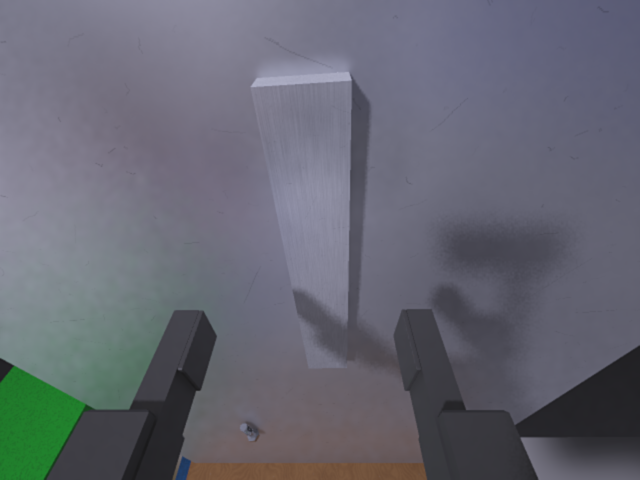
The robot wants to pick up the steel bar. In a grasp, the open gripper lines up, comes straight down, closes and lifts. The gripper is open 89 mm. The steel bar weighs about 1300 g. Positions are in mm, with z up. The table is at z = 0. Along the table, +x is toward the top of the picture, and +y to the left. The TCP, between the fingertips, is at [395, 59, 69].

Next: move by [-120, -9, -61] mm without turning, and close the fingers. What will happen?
It swings in the fingers, since they grip too far from its center of mass.
